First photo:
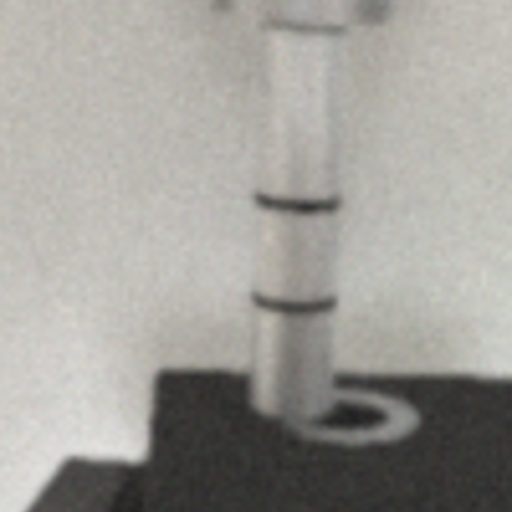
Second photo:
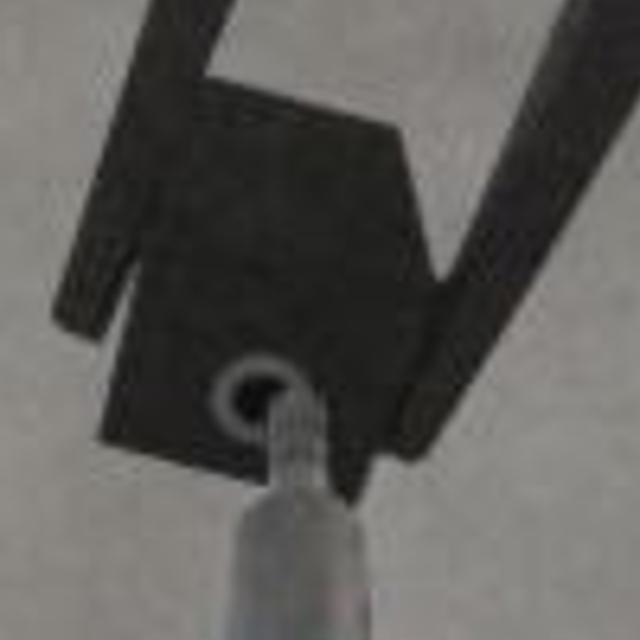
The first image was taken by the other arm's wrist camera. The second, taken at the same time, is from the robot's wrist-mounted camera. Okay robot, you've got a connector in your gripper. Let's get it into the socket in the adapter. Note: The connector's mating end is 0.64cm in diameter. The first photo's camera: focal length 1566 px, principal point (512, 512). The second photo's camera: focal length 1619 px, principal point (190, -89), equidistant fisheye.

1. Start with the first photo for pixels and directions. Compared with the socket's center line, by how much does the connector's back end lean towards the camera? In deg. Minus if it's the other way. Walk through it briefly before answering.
If it were straight, the connector would be seen about 70° from end-on
It's seen about 70° from end-on
Its back end leans 70 - 70 = 0°
So: 0
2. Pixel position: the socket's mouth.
(345, 416)
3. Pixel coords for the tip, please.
(291, 414)
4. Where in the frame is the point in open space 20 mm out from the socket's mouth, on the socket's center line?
(356, 160)
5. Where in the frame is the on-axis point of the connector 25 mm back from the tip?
(301, 85)
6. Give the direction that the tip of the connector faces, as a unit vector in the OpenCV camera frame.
[-0.08, 0.91, 0.40]
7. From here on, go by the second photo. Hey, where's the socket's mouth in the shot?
(261, 400)
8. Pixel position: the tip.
(297, 408)
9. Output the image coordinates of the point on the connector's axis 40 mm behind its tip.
(299, 598)
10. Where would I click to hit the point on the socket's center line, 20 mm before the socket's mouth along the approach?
(258, 484)
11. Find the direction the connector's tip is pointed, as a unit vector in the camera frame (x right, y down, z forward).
[0.06, -0.15, 0.99]
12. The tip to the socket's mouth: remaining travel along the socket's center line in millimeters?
0.1 mm
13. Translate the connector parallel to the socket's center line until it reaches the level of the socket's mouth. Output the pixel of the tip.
(297, 408)
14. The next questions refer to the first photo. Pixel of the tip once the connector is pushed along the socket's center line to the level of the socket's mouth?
(291, 415)
